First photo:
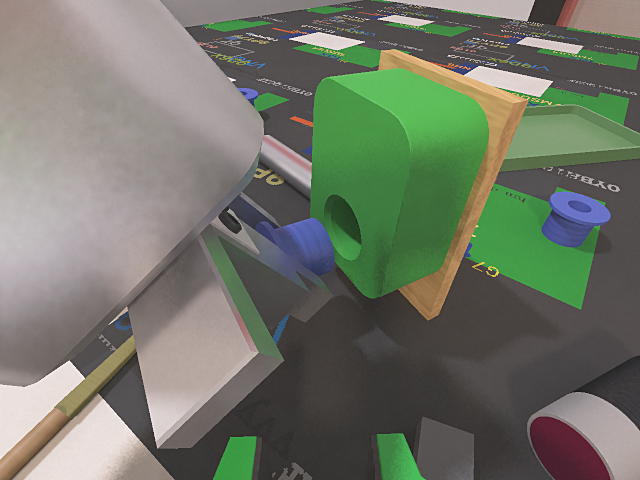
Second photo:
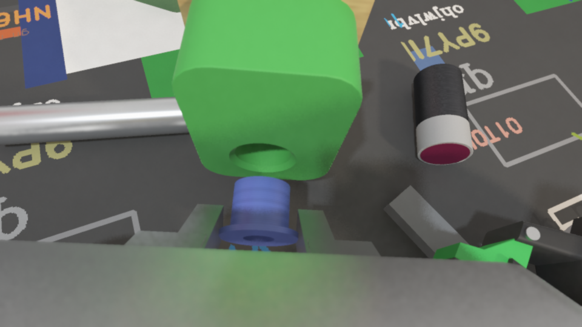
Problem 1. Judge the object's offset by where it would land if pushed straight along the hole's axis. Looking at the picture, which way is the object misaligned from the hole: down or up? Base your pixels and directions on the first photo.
Down
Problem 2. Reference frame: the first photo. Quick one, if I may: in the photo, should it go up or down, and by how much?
Up, 4 mm
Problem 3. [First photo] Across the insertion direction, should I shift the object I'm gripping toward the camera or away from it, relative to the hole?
I should shift it toward the camera.
